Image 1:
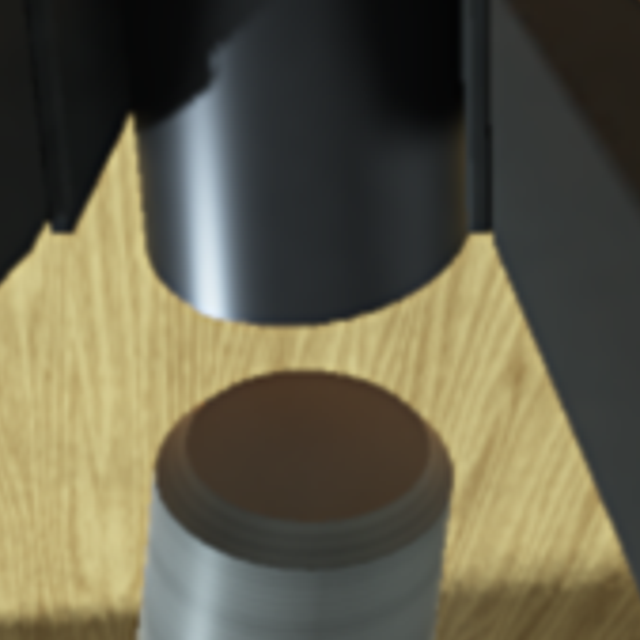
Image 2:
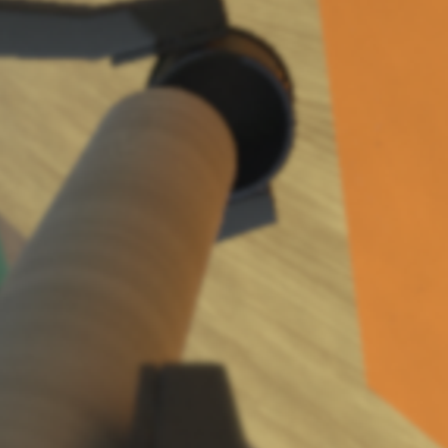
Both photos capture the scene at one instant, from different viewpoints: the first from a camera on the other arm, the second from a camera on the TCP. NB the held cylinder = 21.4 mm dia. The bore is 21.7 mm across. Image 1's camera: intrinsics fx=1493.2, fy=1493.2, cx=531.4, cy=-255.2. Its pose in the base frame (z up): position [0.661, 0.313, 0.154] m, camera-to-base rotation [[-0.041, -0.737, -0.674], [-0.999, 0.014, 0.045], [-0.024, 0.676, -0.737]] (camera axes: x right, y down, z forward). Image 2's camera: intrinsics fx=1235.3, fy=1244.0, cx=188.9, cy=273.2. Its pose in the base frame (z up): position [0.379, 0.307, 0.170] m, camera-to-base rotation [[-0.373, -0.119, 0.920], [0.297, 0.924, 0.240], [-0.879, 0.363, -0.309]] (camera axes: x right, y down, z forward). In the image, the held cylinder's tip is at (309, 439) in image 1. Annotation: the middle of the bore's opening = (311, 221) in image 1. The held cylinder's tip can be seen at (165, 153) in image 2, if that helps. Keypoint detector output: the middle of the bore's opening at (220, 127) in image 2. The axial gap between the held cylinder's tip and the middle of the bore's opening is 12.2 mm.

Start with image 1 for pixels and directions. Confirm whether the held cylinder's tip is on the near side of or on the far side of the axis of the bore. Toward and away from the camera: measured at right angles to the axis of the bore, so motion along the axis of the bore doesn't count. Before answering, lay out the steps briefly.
Tip at (309, 439), bore at (311, 221)
Gap along the axis ≈ 12.2 mm
Pushed straight in, it lands at (301, 297)
Its miss has a component of 74.6 px to the near side
Scale that way ≈ 8.75 px/mm
Offset = 74.6 / 8.75 = 8.5 mm
Final answer: Near side
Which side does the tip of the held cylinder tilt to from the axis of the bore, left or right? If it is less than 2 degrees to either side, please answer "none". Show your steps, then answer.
Tip at (309, 439)
10 mm back along its center line: (295, 564)
If it were straight, that would be at (315, 548)
The difference has a component of 20.6 px left
At about 13.92 px/mm, that's 20.6 / 13.92 = 1.5 mm
Its rear end leans asin(1.5 / 10) = 9° that way, so its tip points right
Final answer: Right
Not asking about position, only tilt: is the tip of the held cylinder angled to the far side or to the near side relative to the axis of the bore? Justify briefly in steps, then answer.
Tip at (309, 439)
10 mm back along its center line: (295, 564)
If it were straight, that would be at (315, 548)
The difference has a component of 14.5 px to the near side
At about 11.13 px/mm, that's 14.5 / 11.13 = 1.3 mm
Its rear end leans asin(1.3 / 10) = 7° that way, so its tip points to the far side
Final answer: Far side
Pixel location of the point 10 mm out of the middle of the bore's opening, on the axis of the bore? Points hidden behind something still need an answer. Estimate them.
(317, 332)
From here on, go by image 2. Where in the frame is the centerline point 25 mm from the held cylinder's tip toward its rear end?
(136, 218)
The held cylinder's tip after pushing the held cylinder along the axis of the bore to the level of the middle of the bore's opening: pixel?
(167, 138)
